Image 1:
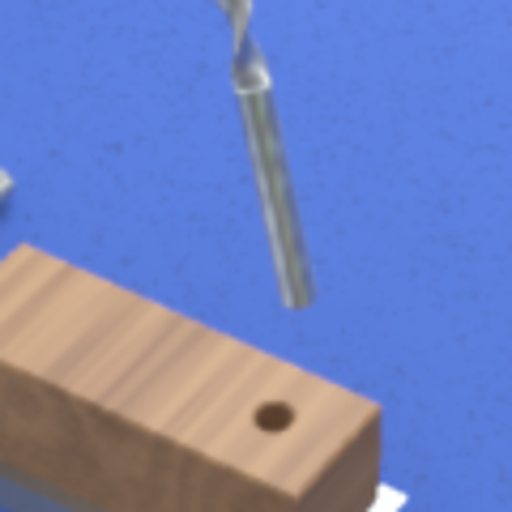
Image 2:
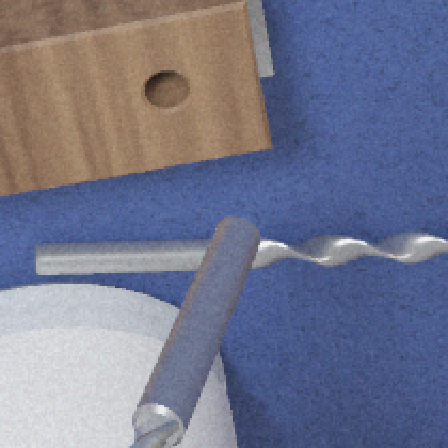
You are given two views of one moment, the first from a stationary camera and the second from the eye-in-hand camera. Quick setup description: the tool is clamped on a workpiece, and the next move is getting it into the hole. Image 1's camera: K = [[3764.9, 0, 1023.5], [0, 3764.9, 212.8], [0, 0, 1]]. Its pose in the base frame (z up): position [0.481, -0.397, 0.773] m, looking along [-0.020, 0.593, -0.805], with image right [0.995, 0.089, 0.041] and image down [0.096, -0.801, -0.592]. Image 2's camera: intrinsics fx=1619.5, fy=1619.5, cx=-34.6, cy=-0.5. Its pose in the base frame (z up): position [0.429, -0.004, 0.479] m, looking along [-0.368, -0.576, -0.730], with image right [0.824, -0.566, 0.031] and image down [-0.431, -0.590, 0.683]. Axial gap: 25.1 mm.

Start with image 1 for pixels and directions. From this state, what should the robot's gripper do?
Swing the workpiece's tail end 11.7° to the right and 17.3° toward the viewer, pivoting on its leading end. Move the workpiece 3 mm to the left and 4 mm away from the viewer. Then slide it straight in.
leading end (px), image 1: (300,301)
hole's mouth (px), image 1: (273,416)
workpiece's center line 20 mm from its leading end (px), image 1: (269,162)
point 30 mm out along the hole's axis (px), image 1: (274,252)
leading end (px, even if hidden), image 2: (239,233)
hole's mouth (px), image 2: (167,92)
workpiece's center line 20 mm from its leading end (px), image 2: (189,352)
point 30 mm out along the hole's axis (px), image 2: (193,260)
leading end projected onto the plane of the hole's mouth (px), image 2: (212,95)
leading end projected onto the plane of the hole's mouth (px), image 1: (299,438)

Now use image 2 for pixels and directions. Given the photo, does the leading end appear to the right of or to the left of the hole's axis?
right

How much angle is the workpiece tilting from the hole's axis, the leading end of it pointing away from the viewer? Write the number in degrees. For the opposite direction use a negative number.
7.8
